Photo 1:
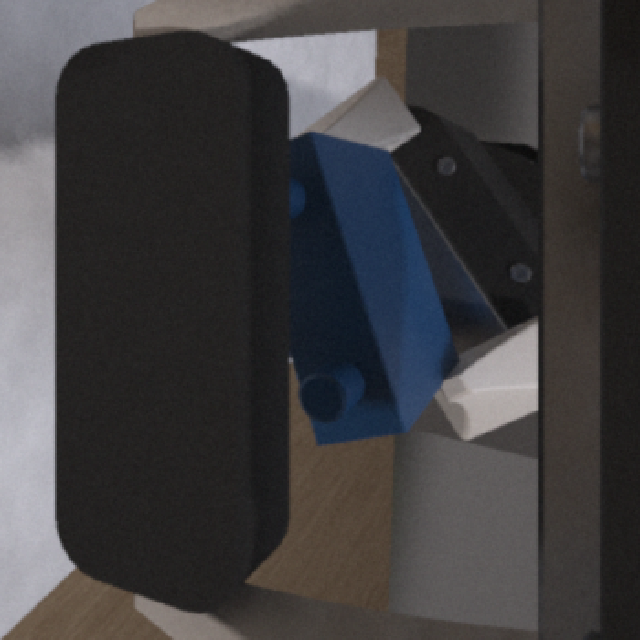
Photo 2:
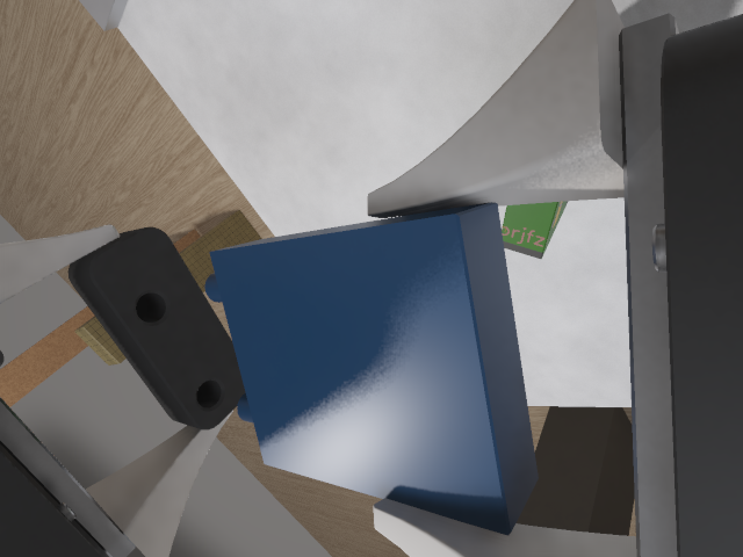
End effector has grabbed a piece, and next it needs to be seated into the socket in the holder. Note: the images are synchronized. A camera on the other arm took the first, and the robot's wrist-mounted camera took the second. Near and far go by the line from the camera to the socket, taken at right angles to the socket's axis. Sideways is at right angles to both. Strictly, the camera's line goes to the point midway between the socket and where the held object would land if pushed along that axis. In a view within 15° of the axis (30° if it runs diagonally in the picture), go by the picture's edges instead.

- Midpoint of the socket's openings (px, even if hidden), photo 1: [226, 341]
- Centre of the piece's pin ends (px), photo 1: [289, 296]
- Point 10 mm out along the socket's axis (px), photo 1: [257, 329]
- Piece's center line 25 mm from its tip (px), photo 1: [334, 281]
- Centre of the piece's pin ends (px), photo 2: [233, 347]
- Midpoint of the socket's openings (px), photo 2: [183, 353]
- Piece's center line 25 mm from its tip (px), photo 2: [297, 351]
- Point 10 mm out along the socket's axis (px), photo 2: [201, 355]
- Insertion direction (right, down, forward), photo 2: [-0.78, 0.03, 0.63]
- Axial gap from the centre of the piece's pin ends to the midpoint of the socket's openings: 26.2 mm
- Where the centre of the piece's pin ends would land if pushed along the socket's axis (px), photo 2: [182, 342]
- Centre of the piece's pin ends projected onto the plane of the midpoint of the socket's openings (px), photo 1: [215, 318]
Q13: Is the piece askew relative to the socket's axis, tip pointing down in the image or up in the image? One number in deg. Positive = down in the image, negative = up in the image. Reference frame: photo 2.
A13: 2
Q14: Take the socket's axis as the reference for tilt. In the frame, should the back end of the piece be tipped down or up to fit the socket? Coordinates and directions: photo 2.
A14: down
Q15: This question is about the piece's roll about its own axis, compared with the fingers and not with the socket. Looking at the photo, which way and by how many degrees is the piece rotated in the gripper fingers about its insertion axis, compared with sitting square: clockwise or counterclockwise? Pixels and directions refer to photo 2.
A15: counterclockwise, 15°
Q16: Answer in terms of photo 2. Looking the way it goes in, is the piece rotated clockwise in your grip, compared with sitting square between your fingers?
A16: No
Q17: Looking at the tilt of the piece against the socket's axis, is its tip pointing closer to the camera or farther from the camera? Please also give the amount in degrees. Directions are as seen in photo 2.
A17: 1 degree closer
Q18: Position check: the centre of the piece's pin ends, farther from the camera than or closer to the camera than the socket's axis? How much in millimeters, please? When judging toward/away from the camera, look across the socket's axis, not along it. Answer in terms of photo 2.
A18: 0.9 mm closer
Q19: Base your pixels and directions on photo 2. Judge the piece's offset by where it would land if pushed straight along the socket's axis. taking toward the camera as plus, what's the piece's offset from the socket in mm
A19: +0.9 mm
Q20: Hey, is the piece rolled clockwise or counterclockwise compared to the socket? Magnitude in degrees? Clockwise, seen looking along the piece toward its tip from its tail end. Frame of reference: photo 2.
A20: 18 degrees clockwise
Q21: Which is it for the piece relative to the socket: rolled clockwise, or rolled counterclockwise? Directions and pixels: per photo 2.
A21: Clockwise
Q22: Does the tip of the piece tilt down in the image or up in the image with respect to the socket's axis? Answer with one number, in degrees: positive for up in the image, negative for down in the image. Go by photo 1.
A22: -1
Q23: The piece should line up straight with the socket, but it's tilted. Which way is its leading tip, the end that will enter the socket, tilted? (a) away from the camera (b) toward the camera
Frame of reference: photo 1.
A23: b
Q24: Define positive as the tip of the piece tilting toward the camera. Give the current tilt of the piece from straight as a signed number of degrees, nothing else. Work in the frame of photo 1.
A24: 2
